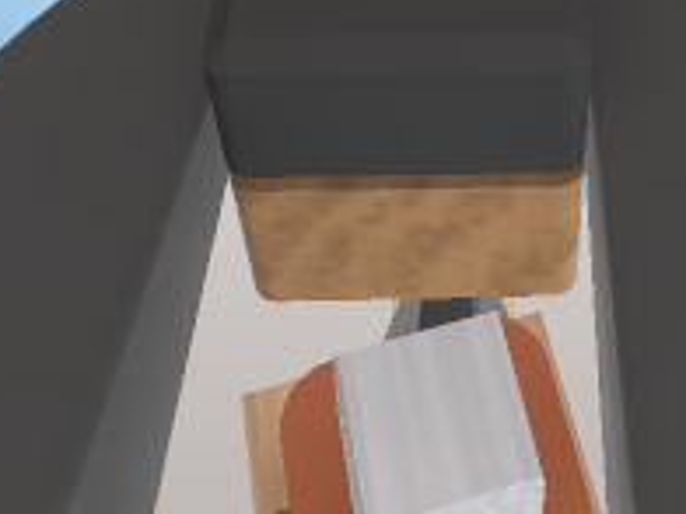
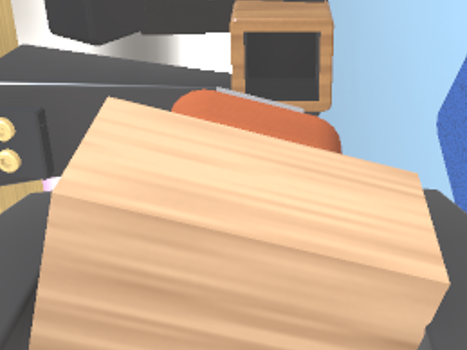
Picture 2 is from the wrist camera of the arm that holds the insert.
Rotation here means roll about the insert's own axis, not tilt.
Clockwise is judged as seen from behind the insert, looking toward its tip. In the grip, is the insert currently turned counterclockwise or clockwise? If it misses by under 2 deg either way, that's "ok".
clockwise

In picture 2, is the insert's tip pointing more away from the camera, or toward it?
away

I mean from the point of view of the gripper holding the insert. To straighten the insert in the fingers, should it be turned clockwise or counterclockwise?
counterclockwise

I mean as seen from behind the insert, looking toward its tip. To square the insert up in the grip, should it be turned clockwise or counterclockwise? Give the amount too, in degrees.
counterclockwise, 15 deg

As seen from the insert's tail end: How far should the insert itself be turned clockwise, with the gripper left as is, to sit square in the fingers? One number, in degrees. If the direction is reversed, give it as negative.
-15

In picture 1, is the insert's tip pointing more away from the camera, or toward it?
toward
